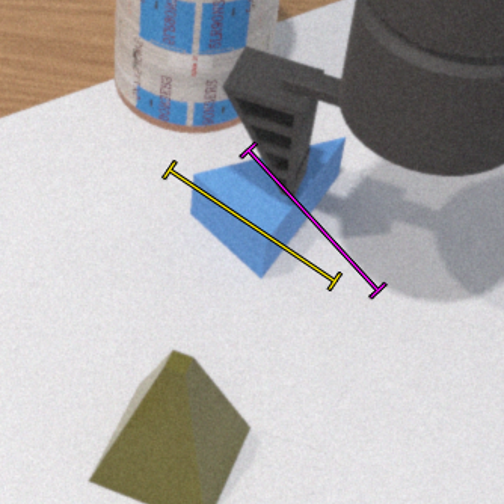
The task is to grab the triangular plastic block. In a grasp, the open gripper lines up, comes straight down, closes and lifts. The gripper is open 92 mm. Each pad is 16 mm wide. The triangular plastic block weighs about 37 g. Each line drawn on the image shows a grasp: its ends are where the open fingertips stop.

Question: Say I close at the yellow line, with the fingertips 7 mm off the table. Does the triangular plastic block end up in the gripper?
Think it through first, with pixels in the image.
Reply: Open fingertips: [169, 170] and [334, 281]
Way in: clear.
The fingers overlap it by 19 mm from their tips.
Width at the pads: 43 mm
Once gripped, the pads press on it about 20° from head-on.
Weight: about 37 g
Center of mass: [266, 202], 11 mm horizontally from the middle of where it's gripped
The pads can hold that.
Answer: Yes
